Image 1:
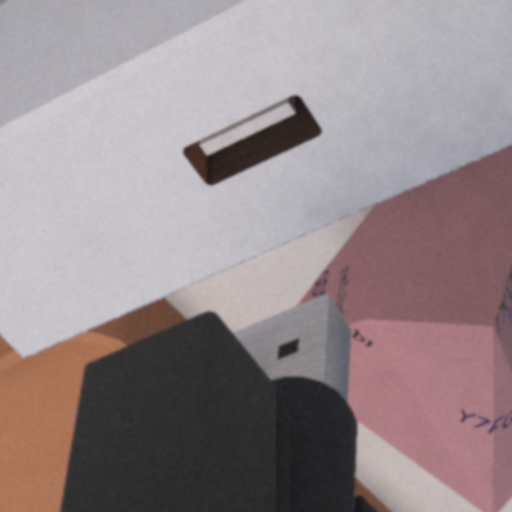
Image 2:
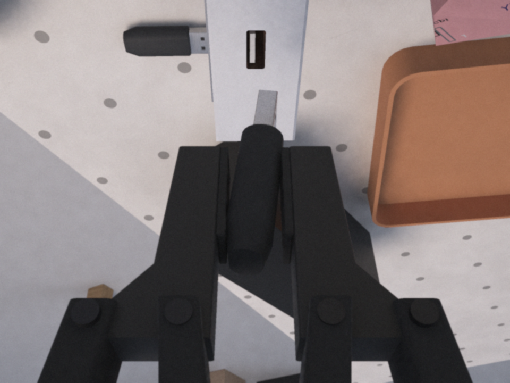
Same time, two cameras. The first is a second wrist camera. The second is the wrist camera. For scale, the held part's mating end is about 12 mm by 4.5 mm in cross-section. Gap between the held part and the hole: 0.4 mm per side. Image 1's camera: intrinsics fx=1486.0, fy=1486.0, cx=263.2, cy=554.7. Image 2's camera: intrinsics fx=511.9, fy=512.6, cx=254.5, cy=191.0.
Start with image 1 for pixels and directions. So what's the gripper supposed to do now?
Tilt the held part's rear end 4.8° to the right and 6.8° further from the camera, pivoting on its leading end. Shift the held part 2.0 mm to the left and 1.4 mm nearer to the camera. Then slide it straight in.
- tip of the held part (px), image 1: [278, 336]
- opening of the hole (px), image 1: [251, 141]
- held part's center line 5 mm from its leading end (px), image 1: [274, 374]
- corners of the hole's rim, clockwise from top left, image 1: [179, 149], [298, 92], [324, 133], [208, 187]
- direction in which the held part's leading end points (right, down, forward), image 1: [0.07, -0.73, 0.68]
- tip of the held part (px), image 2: [267, 108]
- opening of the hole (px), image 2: [255, 50]
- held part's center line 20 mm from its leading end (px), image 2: [258, 171]
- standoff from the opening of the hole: 24.3 mm
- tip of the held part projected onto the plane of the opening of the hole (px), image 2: [263, 46]
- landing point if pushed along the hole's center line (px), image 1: [273, 153]
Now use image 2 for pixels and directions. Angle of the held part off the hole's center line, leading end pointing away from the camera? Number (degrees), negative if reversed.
-0.4
